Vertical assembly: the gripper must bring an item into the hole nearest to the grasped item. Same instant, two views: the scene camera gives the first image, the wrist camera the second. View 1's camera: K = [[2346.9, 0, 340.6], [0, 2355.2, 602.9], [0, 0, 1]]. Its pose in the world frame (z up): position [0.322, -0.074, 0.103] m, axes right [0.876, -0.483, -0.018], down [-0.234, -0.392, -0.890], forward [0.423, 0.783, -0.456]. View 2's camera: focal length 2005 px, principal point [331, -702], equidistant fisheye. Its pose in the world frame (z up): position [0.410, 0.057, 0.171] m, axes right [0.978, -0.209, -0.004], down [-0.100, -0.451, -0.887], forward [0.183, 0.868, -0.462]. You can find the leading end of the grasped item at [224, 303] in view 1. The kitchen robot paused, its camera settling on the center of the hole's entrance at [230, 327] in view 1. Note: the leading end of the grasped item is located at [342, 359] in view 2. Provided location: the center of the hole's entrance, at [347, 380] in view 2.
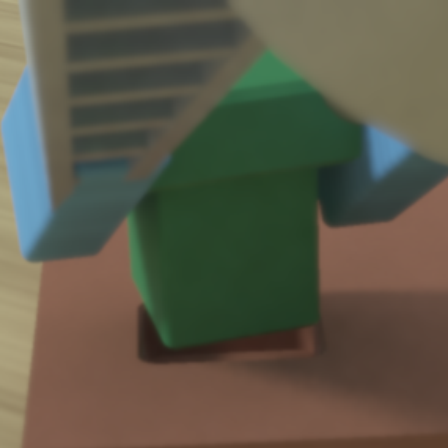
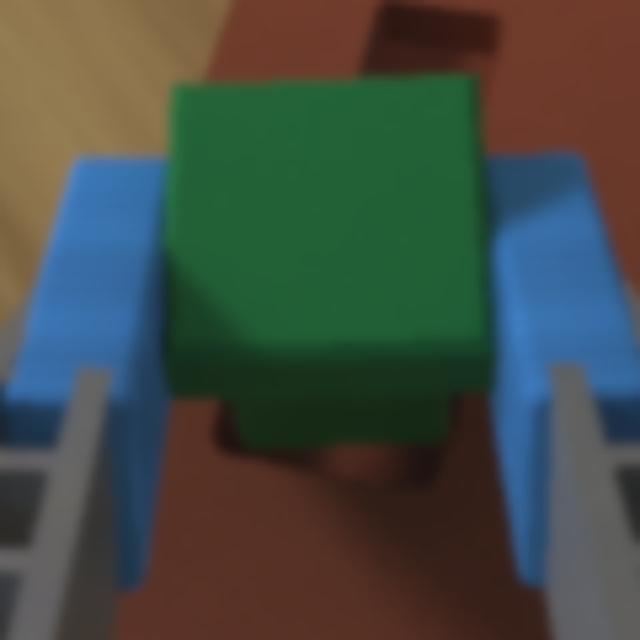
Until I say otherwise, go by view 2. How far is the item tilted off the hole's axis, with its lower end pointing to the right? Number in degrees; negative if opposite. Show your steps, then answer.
Lower end at [342, 359]
30 mm back along its center line: [326, 216]
If it were straight, that would be at [342, 163]
The difference has a component of 16.2 px to the left
At about 12.8 px/mm, that's 16.2 / 12.8 = 1.3 mm
Its tail end leans asin(1.3 / 30) = 2° that way, so its lower end points to the right
=> 2
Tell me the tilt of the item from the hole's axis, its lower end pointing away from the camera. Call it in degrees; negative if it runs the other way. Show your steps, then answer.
Lower end at [342, 359]
30 mm back along its center line: [326, 216]
If it were straight, that would be at [342, 163]
The difference has a component of 49.5 px nearer to the camera
At about 9.89 px/mm, that's 49.5 / 9.89 = 5.0 mm
Its tail end leans asin(5.0 / 30) = 10° that way, so its lower end points further from the camera
=> 10
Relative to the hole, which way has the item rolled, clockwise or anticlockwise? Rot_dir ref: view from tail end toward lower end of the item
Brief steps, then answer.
Across its lower end, its midline runs from [252, 361] to [433, 356]
Matched to the hole, that would run from [254, 343] to [432, 374]
So it's rolled about 13° anticlockwise
=> Anticlockwise
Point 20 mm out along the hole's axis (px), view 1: [223, 155]
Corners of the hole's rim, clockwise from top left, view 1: [143, 301], [311, 294], [322, 355], [143, 363]
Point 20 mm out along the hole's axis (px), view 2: [347, 259]
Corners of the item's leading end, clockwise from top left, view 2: [253, 283], [429, 277], [437, 437], [251, 442]
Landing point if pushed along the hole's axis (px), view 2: [342, 375]
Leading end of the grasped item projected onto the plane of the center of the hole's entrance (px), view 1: [225, 326]
